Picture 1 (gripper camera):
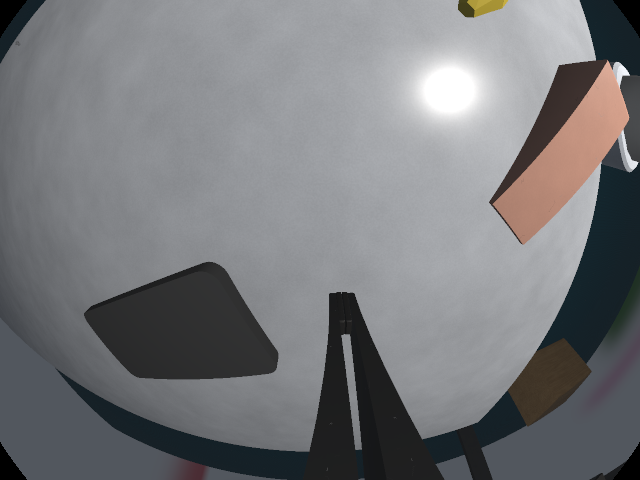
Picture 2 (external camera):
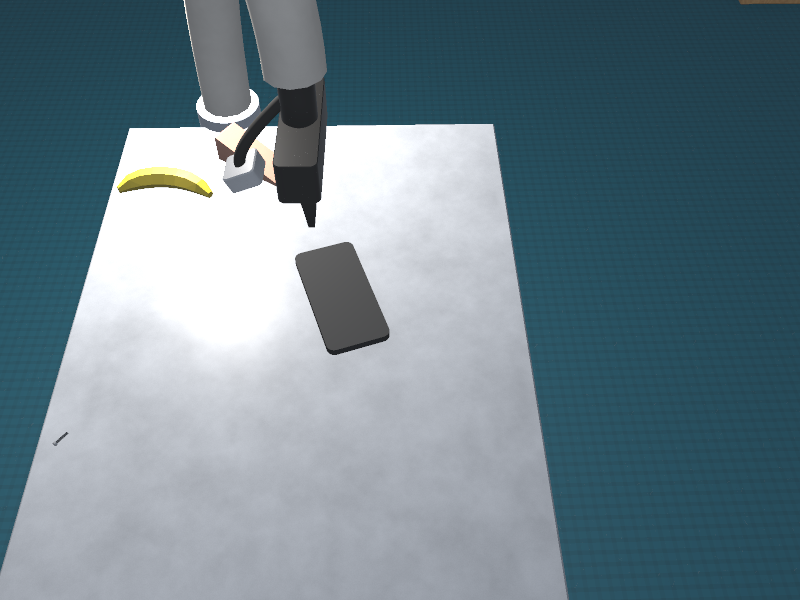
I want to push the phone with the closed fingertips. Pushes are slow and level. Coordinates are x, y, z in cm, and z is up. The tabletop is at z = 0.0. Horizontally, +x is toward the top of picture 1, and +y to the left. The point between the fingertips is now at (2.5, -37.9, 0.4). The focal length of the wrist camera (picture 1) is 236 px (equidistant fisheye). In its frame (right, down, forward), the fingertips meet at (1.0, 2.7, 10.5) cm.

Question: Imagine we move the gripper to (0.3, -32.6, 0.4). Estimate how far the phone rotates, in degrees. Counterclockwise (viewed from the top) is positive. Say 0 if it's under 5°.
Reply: 0
